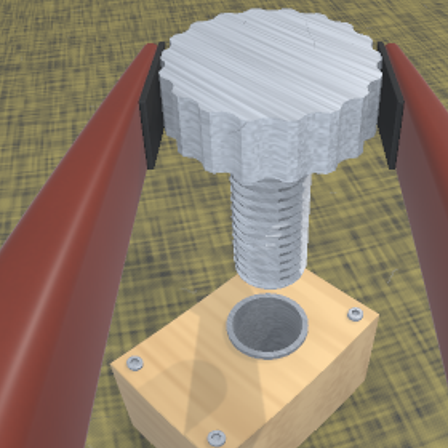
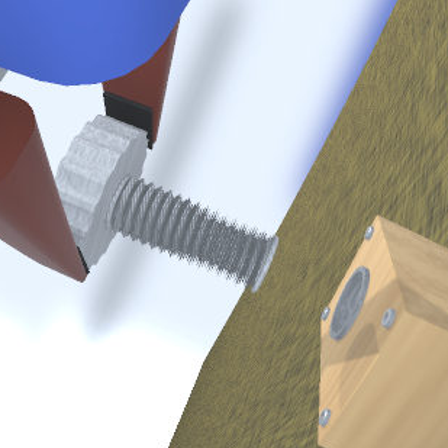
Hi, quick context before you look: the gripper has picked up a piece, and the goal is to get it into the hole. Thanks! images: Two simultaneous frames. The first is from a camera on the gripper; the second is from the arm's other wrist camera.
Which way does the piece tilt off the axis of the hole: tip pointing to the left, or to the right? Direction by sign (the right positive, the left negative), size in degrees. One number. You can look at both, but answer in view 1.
0
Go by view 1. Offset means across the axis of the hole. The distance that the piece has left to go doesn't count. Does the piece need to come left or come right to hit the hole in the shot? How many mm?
Left, 0.8 mm
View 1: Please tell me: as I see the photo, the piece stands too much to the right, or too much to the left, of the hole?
Too much to the right
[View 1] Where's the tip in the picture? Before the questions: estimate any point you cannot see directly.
(270,264)
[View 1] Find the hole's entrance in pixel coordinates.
(267,323)
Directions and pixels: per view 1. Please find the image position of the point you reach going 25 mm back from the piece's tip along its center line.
(270,199)
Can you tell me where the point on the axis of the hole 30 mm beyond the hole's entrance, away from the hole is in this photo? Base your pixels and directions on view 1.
(267,261)
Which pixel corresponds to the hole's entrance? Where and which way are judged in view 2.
(346,301)
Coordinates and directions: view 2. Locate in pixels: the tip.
(267,265)
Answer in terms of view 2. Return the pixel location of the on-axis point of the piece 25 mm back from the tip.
(193,233)
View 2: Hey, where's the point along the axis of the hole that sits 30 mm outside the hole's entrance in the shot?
(261,264)
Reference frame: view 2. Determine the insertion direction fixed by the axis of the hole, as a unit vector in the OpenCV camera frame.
[0.92, 0.40, -0.05]
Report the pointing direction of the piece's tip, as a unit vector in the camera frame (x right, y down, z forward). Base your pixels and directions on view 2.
[0.92, 0.40, -0.05]
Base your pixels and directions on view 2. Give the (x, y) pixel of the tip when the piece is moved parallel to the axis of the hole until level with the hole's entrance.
(347,299)
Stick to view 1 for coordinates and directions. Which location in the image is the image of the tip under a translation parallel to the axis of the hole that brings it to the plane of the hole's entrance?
(270,322)
